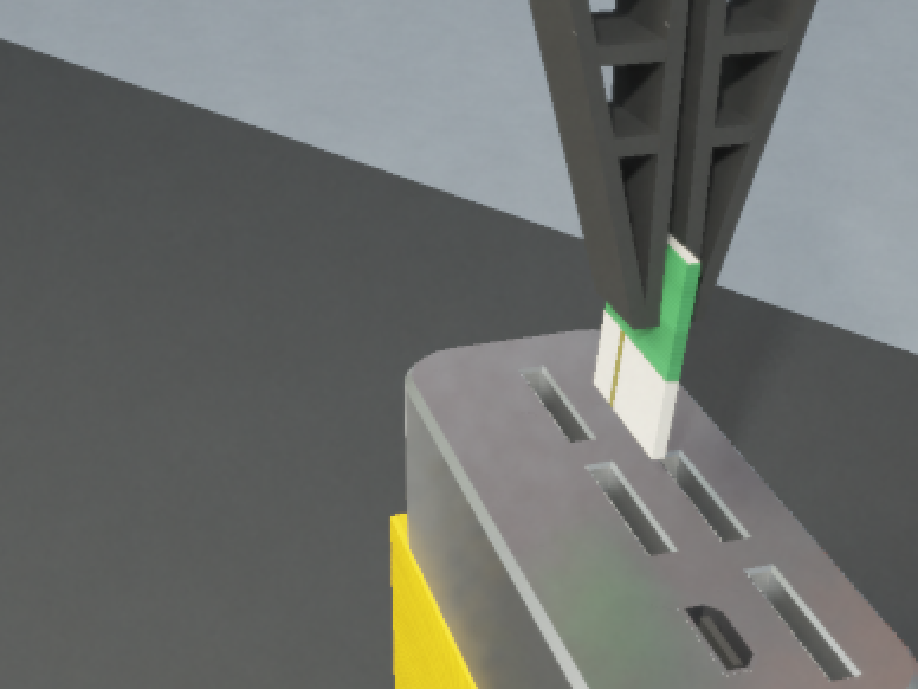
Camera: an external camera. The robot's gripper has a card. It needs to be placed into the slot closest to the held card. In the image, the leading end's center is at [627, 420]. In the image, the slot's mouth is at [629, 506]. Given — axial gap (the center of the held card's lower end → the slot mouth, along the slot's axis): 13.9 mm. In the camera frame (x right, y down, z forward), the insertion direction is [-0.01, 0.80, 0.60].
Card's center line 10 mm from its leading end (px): [637, 363]
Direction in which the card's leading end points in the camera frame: [-0.09, 0.81, 0.58]
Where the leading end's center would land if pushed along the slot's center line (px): [621, 493]
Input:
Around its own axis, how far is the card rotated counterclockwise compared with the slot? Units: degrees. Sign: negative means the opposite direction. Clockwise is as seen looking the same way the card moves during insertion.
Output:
0
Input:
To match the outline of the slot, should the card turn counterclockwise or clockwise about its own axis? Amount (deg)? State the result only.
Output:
0°
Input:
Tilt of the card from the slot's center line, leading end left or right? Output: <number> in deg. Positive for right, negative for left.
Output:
-4
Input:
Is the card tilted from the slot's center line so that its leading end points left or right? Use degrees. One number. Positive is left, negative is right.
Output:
4
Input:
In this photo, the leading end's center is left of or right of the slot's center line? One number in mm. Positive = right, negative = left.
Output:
-1.5
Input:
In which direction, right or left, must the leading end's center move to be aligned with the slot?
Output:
Right
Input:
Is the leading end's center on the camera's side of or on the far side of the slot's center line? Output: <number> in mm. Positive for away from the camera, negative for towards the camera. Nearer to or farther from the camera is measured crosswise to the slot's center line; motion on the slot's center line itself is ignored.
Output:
3.6
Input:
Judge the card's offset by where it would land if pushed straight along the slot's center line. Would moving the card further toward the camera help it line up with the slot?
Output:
Yes
